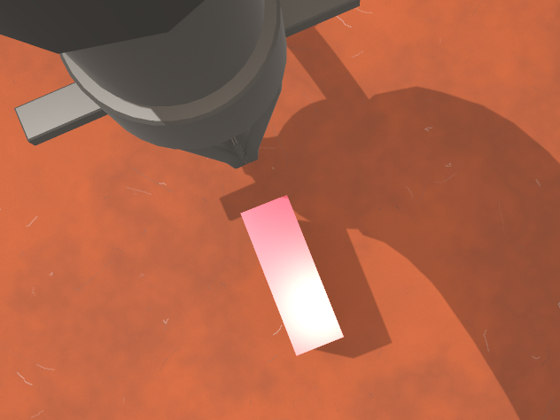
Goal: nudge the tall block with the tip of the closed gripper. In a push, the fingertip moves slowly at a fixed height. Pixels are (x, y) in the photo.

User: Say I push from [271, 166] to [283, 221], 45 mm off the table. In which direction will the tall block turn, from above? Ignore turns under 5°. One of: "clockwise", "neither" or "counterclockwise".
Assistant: neither
